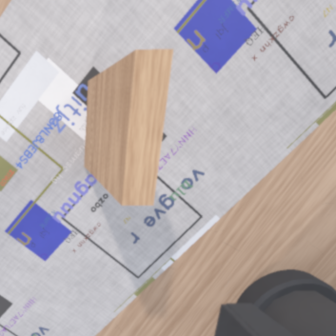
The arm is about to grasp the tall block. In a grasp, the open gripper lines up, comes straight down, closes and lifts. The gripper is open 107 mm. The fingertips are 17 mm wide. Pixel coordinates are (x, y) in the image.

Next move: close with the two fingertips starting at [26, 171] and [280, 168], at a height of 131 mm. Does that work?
No
